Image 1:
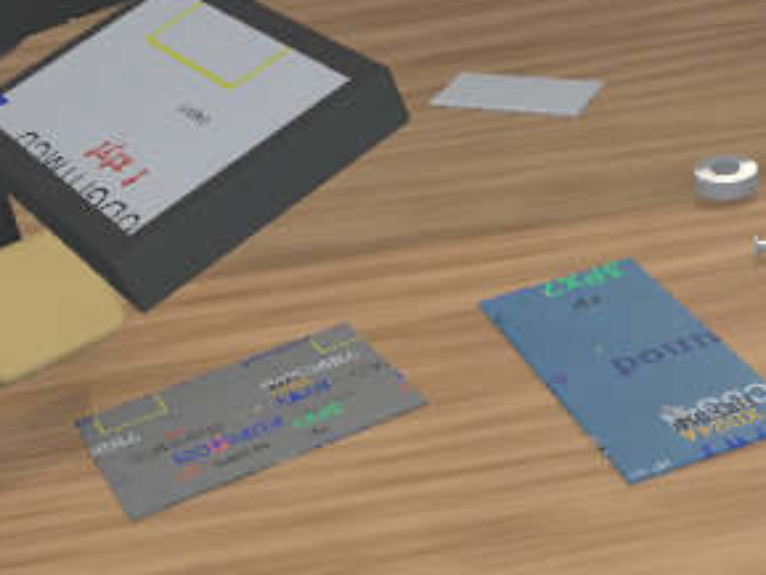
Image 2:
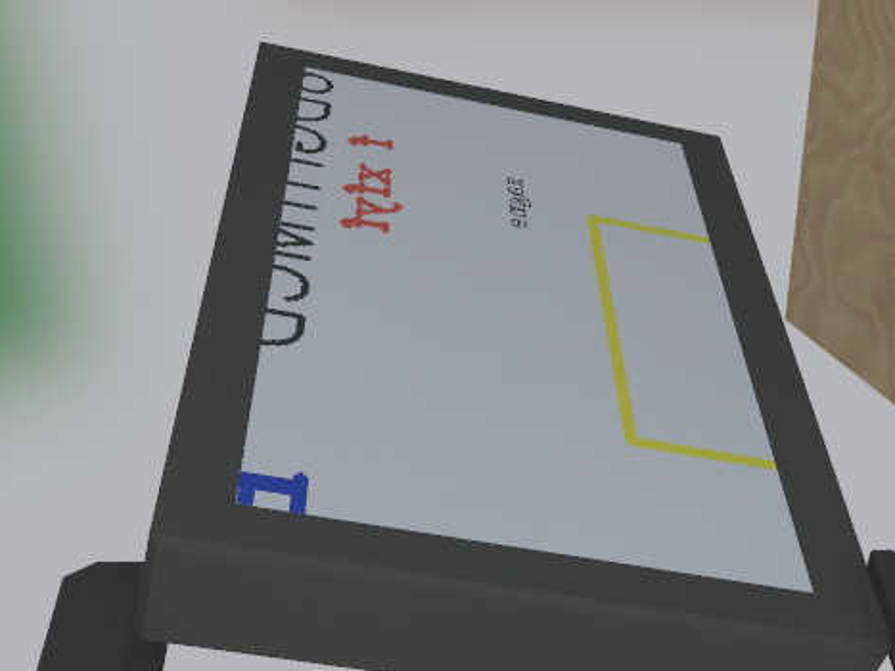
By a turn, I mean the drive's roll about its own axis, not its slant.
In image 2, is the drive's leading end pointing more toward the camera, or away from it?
away

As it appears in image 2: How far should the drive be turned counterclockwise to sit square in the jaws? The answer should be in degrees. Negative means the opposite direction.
13
